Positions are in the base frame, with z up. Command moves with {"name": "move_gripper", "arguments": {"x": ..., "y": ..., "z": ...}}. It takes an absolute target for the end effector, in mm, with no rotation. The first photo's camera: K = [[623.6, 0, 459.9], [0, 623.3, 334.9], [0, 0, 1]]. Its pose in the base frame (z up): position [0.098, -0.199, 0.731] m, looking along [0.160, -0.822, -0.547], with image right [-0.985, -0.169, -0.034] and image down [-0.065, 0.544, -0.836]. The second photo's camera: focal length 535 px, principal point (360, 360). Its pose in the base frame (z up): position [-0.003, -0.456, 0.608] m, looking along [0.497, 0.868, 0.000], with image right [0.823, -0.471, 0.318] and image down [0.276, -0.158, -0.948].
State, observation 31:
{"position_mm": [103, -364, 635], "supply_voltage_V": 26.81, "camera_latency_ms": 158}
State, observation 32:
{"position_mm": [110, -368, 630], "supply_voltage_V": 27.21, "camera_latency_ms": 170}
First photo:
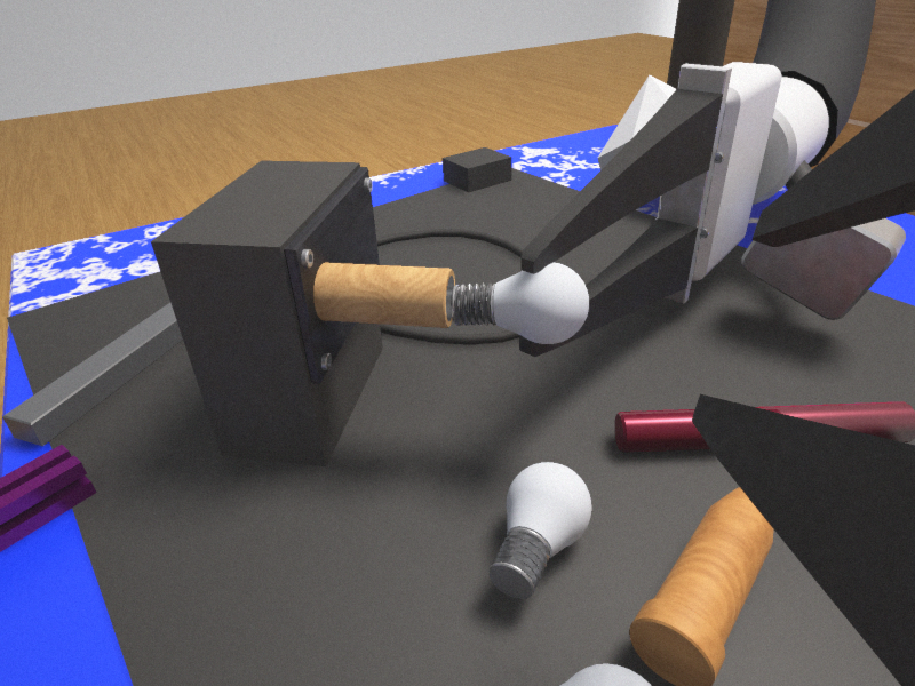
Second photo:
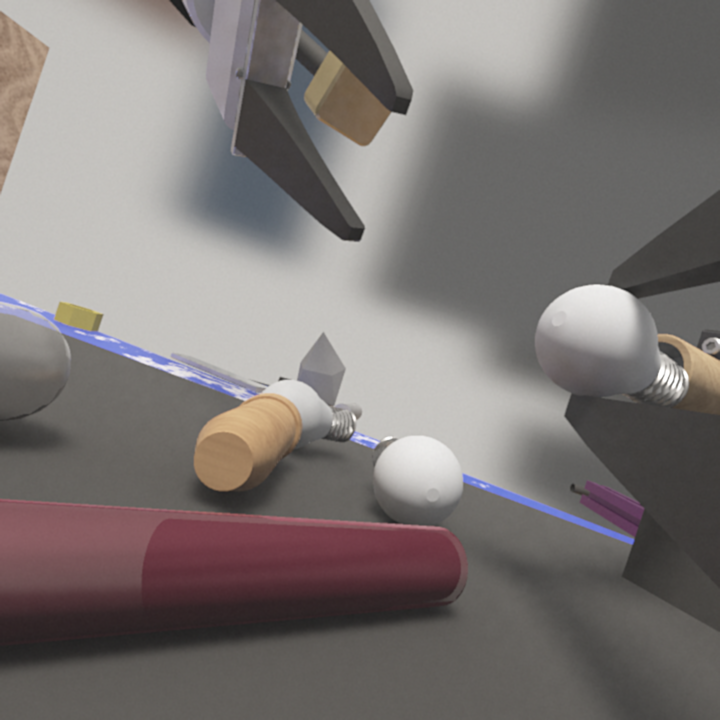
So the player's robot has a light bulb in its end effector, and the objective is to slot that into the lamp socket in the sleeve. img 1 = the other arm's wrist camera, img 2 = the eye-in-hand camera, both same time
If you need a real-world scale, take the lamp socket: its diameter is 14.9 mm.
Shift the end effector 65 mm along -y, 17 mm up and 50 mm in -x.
{"name": "move_gripper", "arguments": {"x": 60, "y": -433, "z": 647}}

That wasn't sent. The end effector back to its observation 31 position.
{"name": "move_gripper", "arguments": {"x": 103, "y": -364, "z": 635}}
